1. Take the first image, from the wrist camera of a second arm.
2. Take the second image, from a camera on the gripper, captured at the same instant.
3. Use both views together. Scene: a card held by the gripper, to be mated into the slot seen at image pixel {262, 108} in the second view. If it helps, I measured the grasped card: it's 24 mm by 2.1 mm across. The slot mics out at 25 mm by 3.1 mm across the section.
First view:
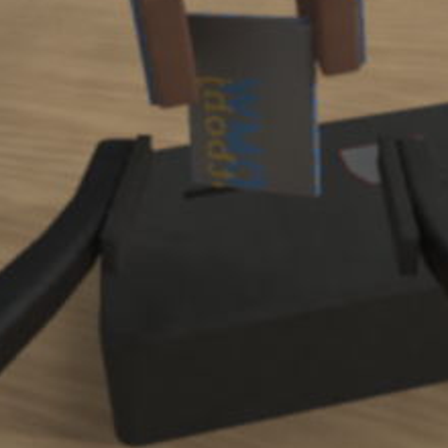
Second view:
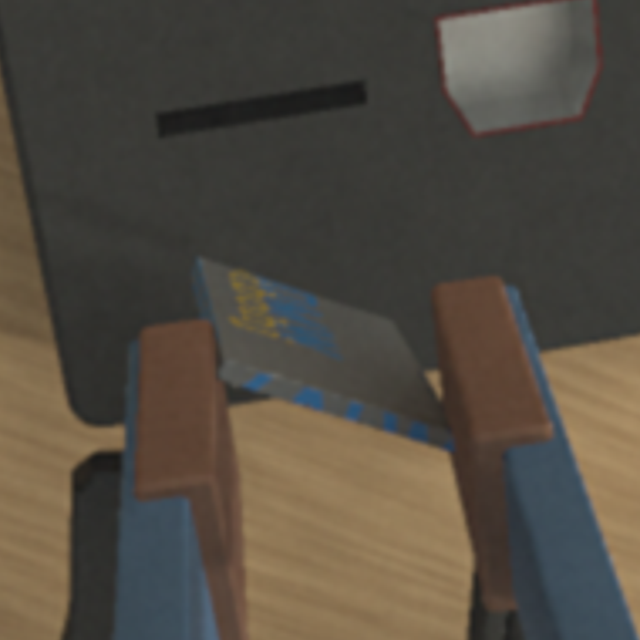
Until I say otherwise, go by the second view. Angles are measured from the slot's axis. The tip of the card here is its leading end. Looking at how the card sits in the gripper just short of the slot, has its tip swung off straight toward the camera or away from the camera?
Its tip has swung 6° away from the camera.
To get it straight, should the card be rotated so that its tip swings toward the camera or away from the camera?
Toward the camera
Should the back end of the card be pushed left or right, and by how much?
Left, 4°
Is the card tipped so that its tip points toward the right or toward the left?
Its tip points toward the left.
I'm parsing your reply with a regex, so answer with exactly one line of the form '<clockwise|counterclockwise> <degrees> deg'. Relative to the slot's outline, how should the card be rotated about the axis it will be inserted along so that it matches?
counterclockwise 30 deg
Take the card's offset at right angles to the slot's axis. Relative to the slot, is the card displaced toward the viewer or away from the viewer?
Away from the viewer
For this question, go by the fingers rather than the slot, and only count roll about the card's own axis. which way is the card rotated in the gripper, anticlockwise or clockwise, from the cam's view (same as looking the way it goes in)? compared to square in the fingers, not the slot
clockwise
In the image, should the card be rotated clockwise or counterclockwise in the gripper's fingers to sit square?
counterclockwise
